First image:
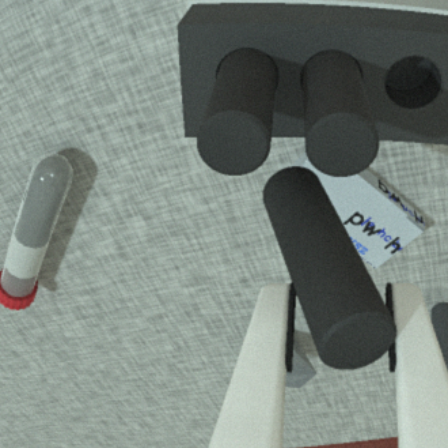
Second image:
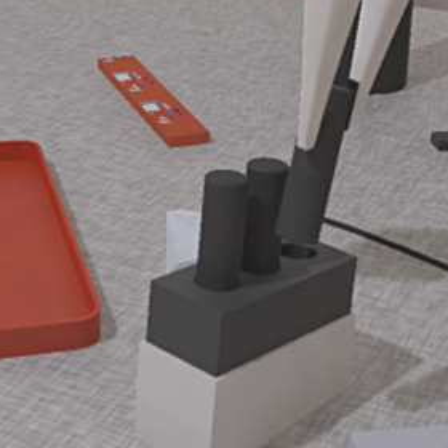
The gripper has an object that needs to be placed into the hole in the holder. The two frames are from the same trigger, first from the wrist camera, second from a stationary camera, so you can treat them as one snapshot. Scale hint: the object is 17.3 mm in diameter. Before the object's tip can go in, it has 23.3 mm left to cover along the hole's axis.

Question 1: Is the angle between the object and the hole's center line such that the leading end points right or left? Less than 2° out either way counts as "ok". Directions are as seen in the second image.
Left
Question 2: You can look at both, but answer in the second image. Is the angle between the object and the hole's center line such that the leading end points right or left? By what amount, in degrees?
6.8° left
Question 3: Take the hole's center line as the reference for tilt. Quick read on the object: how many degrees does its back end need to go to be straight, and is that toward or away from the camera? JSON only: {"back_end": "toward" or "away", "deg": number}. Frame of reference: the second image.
{"back_end": "toward", "deg": 11.3}
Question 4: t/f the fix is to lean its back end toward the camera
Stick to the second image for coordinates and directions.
true
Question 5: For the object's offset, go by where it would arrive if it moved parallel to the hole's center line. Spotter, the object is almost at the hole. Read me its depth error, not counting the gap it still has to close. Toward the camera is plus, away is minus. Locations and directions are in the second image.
+44.5 mm
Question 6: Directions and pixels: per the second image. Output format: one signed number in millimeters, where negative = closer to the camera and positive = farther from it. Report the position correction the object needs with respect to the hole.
44.5
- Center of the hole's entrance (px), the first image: (414, 84)
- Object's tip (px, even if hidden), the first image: (291, 191)
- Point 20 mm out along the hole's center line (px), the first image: (427, 111)
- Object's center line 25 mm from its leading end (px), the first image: (314, 242)
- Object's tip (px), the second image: (296, 238)
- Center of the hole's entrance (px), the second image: (296, 250)
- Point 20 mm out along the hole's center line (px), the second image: (301, 206)
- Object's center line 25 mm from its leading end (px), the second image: (310, 176)
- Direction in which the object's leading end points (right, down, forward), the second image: [-0.22, 0.97, 0.06]
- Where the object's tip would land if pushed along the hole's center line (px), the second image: (290, 294)
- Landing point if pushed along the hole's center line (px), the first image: (291, 152)
